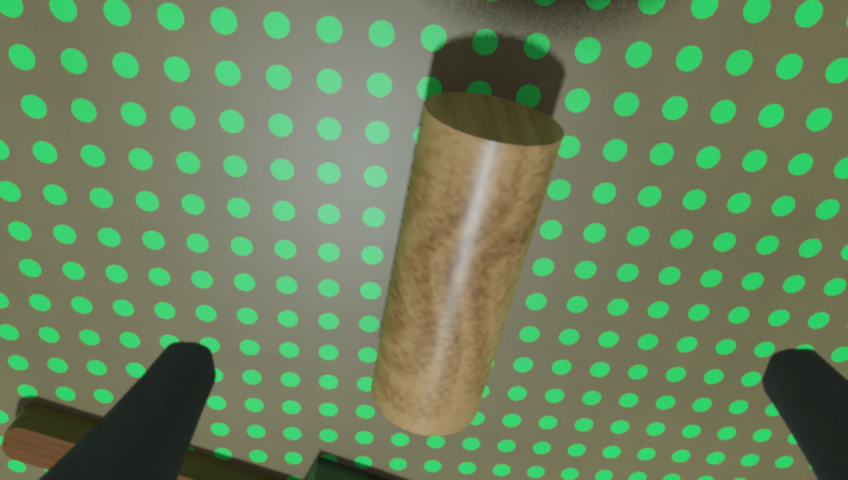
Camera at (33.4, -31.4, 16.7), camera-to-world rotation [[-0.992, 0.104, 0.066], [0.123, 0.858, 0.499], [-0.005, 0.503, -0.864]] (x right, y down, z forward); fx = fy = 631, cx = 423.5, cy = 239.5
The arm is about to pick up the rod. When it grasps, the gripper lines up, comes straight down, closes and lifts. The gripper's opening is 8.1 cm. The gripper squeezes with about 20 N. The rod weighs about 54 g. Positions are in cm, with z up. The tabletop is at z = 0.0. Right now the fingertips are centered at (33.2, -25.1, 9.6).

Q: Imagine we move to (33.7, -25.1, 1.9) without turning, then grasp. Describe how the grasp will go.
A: It's held firmly, and lifts cleanly.

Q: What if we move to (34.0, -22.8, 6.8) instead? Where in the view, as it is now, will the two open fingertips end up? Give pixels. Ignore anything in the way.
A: (248, 357) and (646, 362)

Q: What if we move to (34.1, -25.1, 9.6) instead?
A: (154, 368) and (702, 374)

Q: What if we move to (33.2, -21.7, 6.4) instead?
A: (302, 379) and (673, 383)

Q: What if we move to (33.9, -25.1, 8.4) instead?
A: (196, 317) and (691, 323)
